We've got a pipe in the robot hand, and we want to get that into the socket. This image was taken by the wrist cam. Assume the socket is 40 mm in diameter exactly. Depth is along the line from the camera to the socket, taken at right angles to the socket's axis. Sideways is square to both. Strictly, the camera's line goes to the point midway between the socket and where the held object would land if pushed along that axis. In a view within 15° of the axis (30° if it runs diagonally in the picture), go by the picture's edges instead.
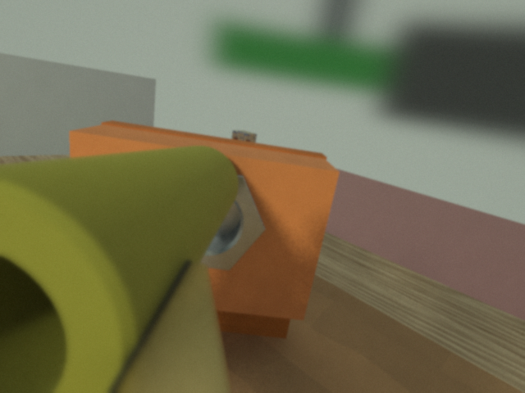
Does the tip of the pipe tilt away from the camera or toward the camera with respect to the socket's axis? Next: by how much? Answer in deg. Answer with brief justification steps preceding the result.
Tip at (200, 183)
50 mm back along its center line: (169, 204)
If it were straight, that would be at (177, 220)
The difference has a component of 11.7 px toward the camera
At about 2.51 px/mm, that's 11.7 / 2.51 = 4.7 mm
Its back end leans asin(4.7 / 50) = 5° that way, so its tip points away from the camera
So: Away, 5°
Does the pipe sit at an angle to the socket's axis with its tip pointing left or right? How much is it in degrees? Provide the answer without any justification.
Right, 6°
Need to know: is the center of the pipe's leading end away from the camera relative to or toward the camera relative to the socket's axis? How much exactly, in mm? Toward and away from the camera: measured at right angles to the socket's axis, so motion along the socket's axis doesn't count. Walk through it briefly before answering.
Tip at (200, 183), socket at (206, 222)
Gap along the axis ≈ 10.4 mm
Pushed straight in, it lands at (203, 178)
Its miss has a component of 38.3 px toward the camera
Scale that way ≈ 1.65 px/mm
Offset = 38.3 / 1.65 = 23.2 mm
So: Toward, 23.2 mm
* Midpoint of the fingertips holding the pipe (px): (83, 262)
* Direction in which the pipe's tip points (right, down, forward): [0.02, -0.19, 0.98]
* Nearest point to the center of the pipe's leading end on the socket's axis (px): (203, 229)
